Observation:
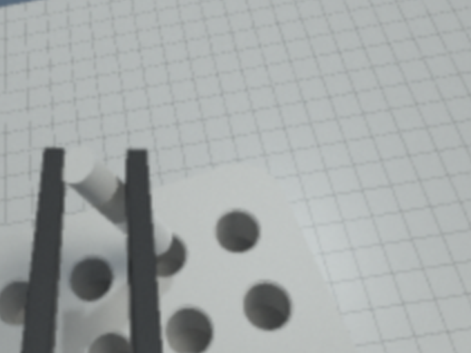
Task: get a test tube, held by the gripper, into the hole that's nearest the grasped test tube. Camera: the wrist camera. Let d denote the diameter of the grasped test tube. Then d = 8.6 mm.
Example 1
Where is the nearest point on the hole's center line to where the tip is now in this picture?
(158, 235)
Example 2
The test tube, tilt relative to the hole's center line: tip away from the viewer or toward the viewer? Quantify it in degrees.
6° toward
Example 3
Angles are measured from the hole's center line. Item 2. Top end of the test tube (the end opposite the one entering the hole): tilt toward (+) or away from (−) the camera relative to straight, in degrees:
-6°
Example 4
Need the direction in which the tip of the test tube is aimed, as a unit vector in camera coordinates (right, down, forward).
[0.45, 0.57, 0.69]
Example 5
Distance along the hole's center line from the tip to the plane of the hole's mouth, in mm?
13.0 mm
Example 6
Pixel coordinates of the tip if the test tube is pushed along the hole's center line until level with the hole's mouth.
(163, 258)
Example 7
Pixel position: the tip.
(157, 240)
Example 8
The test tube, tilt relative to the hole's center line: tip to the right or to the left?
Right
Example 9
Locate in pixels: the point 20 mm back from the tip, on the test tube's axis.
(122, 208)
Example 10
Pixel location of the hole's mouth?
(163, 254)
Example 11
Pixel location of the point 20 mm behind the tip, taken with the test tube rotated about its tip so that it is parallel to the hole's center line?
(147, 207)
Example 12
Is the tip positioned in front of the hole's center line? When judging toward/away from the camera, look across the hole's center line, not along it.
Yes
